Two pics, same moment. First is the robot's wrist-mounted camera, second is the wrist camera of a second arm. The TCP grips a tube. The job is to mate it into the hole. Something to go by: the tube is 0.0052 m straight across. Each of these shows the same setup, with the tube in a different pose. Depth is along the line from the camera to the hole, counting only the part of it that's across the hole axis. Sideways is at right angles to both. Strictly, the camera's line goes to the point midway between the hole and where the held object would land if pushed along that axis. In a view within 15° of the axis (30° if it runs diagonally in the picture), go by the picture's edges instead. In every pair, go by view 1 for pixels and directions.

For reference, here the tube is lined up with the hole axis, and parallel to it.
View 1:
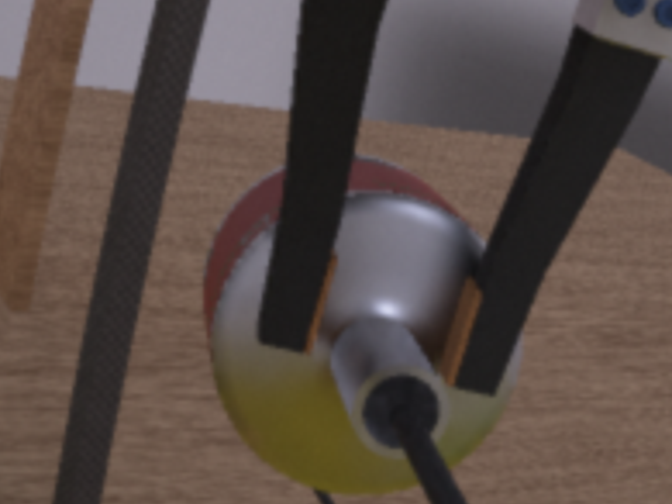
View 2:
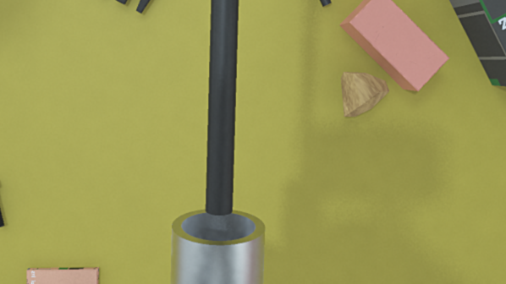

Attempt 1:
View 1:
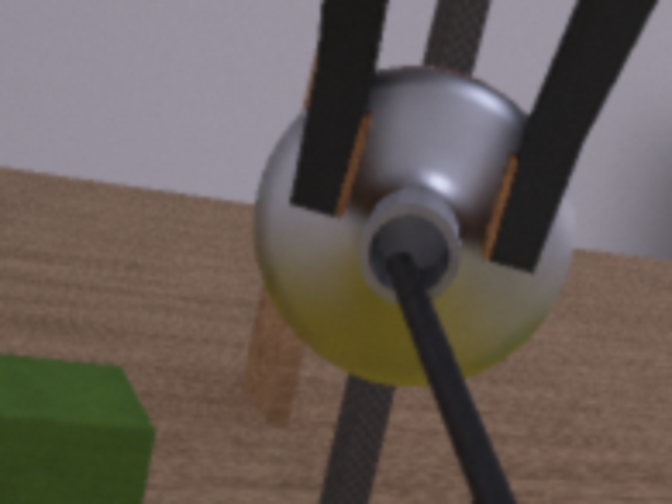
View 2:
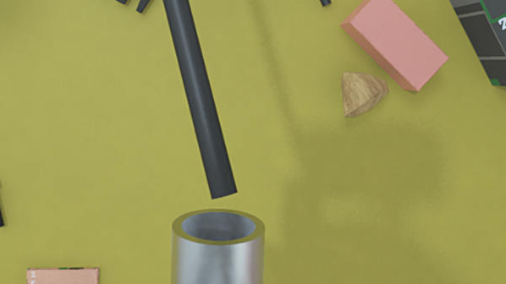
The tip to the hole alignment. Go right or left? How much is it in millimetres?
right, 1.3 mm

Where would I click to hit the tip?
[400, 265]

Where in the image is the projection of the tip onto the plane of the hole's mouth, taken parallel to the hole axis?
[401, 260]

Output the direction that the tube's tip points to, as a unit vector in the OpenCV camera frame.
[-0.28, -0.37, 0.88]

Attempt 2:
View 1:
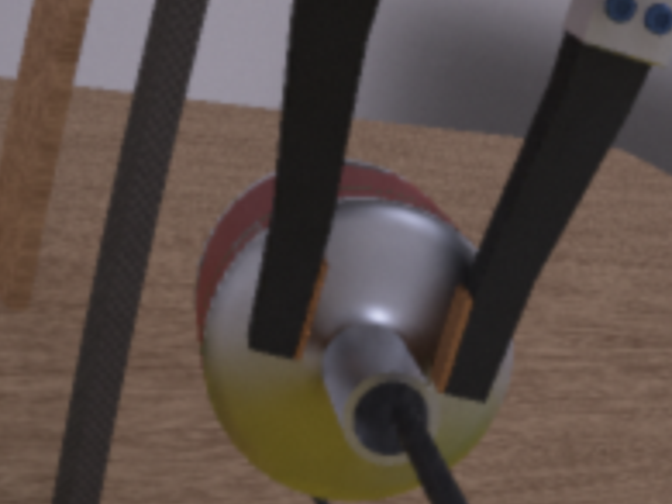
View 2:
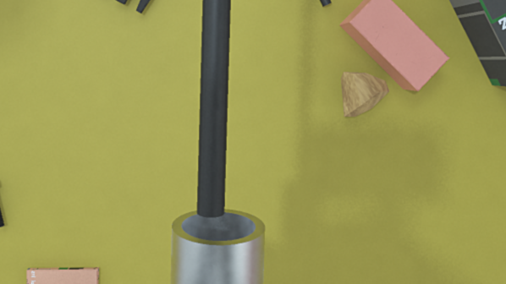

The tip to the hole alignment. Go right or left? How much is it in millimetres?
left, 2.2 mm

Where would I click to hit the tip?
[404, 417]

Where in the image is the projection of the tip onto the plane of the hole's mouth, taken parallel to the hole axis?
[401, 412]

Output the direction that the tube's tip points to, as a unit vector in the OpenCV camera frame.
[-0.28, -0.15, 0.95]
